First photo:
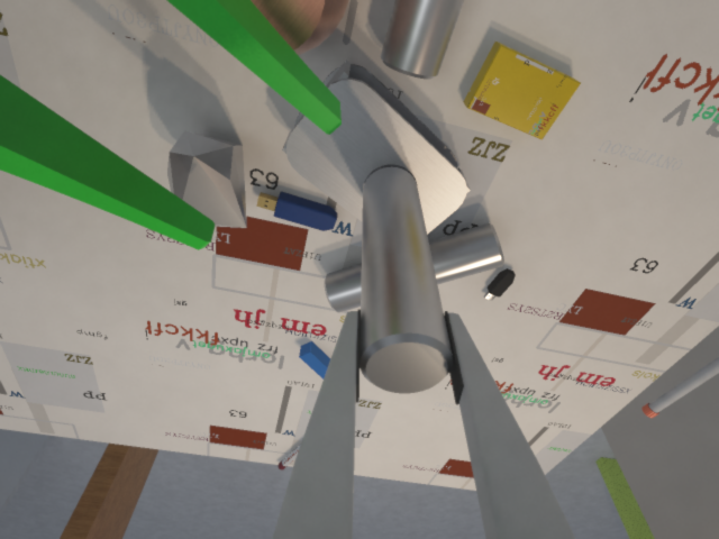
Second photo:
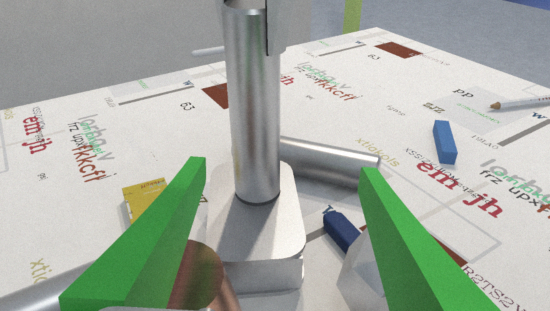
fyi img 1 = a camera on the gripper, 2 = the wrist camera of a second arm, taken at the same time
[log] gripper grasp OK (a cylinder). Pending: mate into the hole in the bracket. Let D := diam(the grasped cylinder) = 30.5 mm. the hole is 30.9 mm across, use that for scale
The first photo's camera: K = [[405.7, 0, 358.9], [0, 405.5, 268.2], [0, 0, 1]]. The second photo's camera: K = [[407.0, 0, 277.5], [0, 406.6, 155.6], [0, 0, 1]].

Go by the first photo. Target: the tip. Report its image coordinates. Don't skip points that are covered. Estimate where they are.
x=390, y=190
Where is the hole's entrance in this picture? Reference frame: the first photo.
x=390, y=190
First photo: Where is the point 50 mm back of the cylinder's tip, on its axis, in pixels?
x=394, y=241
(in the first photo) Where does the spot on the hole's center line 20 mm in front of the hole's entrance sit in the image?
x=391, y=208
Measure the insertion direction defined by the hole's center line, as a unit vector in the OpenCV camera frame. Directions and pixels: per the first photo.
[0.01, -0.62, 0.78]
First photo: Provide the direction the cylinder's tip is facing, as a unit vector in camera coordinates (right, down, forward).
[0.02, -0.62, 0.78]
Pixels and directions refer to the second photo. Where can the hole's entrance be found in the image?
x=257, y=191
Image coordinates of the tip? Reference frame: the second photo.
x=257, y=190
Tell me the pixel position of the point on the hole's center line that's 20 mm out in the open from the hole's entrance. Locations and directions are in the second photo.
x=256, y=167
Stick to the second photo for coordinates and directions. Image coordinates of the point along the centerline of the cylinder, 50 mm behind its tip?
x=255, y=126
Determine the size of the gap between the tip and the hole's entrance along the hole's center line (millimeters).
1.0 mm
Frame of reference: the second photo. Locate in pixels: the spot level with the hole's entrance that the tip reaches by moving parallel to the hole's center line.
x=257, y=191
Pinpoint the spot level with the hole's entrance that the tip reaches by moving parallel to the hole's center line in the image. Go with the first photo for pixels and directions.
x=390, y=190
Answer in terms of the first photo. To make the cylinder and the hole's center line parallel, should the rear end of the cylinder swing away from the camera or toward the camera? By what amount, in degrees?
0.0°
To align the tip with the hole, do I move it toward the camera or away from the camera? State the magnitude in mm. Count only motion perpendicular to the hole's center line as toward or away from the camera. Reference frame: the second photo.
Away, 0.1 mm
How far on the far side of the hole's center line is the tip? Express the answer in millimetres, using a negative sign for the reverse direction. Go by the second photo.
-0.1
